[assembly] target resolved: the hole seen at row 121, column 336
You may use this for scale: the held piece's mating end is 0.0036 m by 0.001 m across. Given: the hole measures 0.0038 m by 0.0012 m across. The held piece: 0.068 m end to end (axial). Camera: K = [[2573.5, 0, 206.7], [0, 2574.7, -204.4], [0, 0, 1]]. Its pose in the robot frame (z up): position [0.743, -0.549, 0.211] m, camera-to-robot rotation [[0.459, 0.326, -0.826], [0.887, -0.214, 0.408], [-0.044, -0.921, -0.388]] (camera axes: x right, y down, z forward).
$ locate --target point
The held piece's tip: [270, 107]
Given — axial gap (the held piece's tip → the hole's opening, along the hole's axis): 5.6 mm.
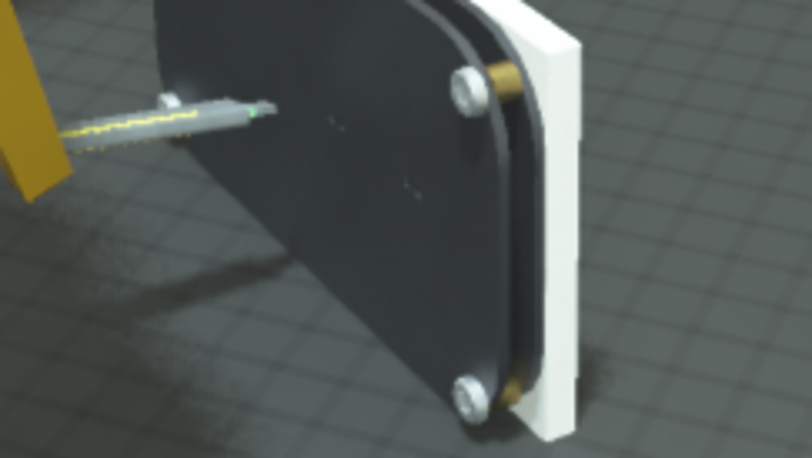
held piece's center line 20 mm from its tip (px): [144, 126]
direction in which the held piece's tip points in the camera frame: [0.88, -0.08, 0.48]
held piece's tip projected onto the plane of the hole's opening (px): [304, 96]
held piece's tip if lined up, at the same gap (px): [301, 132]
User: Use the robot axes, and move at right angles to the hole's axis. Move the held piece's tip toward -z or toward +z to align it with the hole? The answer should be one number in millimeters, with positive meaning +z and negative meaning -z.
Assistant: 0
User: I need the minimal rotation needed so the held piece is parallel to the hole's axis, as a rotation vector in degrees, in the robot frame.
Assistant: [9, 0, -1]
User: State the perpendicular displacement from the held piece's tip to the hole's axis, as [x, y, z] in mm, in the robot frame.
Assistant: [8.9, 0.0, 0.4]
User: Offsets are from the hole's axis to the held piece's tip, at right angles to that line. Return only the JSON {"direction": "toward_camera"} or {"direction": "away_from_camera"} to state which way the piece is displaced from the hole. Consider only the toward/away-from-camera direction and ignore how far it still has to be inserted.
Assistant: {"direction": "away_from_camera"}
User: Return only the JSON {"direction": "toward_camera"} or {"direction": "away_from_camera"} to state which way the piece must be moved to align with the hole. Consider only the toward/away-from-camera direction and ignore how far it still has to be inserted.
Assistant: {"direction": "toward_camera"}
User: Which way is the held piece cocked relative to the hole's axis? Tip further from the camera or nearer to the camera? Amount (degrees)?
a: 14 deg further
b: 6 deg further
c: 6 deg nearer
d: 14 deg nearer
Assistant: b
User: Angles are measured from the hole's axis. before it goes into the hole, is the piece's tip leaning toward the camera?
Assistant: no
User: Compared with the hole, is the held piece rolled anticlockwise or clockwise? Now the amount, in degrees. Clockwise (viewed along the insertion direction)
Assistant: Hard to tell from this view: somewhere between 24 deg clockwise and 37 deg anticlockwise. A closer look or another angle would help.
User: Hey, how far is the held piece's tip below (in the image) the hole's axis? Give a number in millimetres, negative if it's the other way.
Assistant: -5
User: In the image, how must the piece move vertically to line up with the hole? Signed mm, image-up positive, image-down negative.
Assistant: -5 mm
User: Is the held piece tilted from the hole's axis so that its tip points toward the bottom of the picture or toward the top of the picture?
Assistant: down
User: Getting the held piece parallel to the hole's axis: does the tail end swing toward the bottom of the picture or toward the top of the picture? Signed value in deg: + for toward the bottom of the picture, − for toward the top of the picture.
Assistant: 7
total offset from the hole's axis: 9 mm
